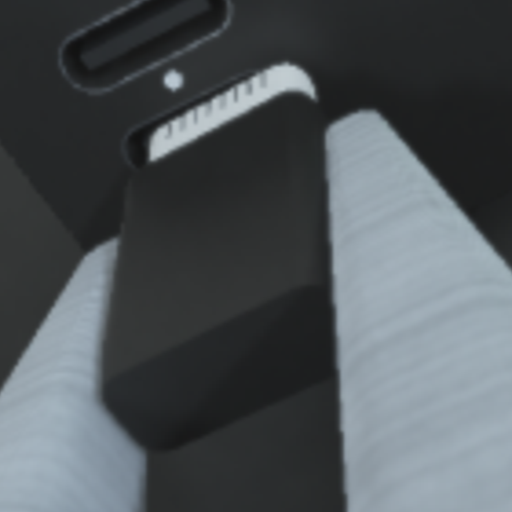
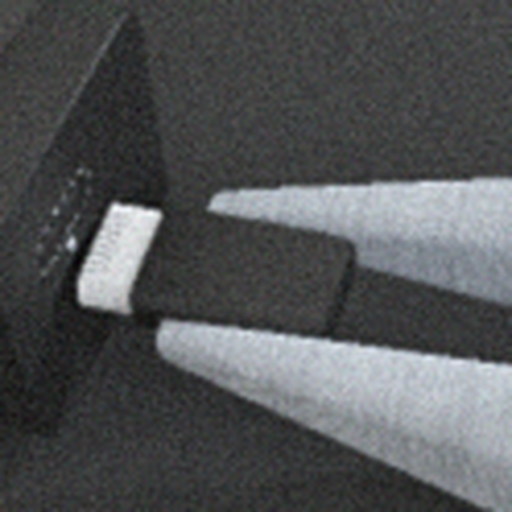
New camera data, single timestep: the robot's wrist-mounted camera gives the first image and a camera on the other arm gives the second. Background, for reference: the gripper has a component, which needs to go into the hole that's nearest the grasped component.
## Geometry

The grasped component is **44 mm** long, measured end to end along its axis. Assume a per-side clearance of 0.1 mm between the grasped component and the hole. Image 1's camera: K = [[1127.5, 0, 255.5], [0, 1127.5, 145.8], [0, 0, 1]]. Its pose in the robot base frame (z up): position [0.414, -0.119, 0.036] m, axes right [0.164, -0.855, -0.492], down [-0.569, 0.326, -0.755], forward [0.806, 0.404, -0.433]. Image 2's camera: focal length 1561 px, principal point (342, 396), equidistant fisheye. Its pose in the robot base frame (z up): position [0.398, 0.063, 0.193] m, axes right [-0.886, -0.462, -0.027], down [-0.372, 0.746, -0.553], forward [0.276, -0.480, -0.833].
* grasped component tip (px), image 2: (98, 253)
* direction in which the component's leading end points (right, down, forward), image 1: [-0.02, -0.48, 0.88]
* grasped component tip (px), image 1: (231, 120)
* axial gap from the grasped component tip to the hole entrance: 2.6 mm
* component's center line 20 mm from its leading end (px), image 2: (206, 274)
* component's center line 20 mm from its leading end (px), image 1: (232, 213)
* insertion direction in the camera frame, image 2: [-0.95, -0.24, 0.19]
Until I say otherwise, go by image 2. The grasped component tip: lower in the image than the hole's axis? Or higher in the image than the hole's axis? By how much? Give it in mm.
3.5 mm higher
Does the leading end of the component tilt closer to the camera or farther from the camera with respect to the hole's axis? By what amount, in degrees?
1° closer
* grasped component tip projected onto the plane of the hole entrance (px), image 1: (232, 109)
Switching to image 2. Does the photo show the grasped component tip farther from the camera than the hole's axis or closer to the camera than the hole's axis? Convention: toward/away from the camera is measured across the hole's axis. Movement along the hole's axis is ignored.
farther
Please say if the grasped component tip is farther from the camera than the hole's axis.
yes
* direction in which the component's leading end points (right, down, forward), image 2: [-0.96, -0.20, 0.17]
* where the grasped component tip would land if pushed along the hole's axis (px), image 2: (84, 250)
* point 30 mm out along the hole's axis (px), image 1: (186, 282)
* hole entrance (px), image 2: (76, 269)
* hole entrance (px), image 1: (204, 126)
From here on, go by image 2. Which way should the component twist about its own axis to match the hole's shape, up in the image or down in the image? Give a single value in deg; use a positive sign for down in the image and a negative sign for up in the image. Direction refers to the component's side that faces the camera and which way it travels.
-1
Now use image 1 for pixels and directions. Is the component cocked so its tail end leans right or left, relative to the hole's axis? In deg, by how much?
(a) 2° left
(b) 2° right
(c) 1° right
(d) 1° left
b
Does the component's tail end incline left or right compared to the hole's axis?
right
